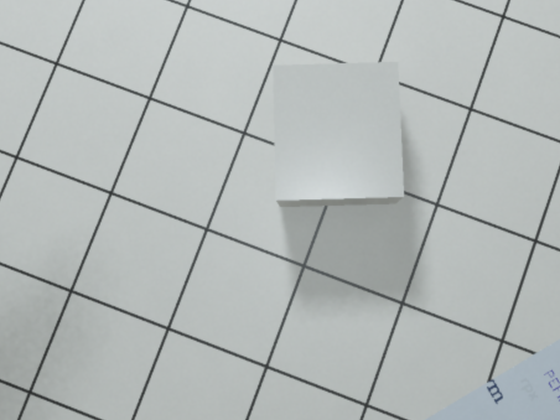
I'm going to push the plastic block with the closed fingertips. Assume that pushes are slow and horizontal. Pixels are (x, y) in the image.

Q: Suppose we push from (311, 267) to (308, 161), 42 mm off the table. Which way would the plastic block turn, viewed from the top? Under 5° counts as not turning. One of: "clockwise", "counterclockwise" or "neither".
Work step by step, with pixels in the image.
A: In the image, it goes mostly up.
The center of mass is at (336, 137). Projected to the push's height, it's at (337, 132).
The push's line passes left of the center of mass.
Pushing up, left of the center of mass, turns it clockwise.
Answer: clockwise
